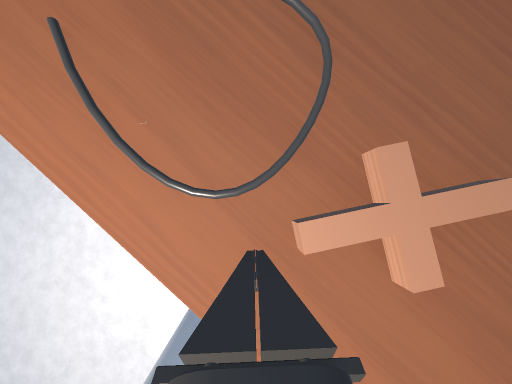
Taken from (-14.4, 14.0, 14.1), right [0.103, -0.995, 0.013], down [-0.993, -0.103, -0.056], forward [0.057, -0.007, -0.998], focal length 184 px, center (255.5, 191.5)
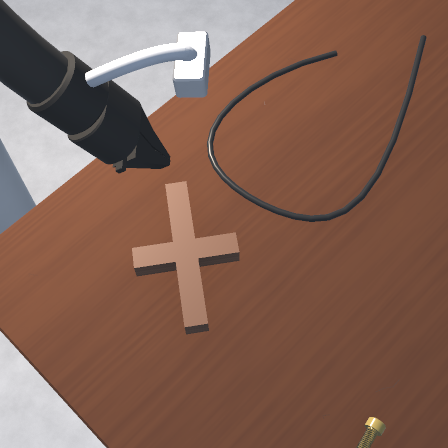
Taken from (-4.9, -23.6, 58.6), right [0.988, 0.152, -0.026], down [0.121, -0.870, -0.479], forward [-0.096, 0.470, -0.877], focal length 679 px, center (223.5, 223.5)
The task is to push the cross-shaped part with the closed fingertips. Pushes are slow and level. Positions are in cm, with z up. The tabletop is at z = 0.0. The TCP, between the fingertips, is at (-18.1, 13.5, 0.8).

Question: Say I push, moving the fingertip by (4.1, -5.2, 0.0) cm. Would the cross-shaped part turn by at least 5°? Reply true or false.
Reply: true
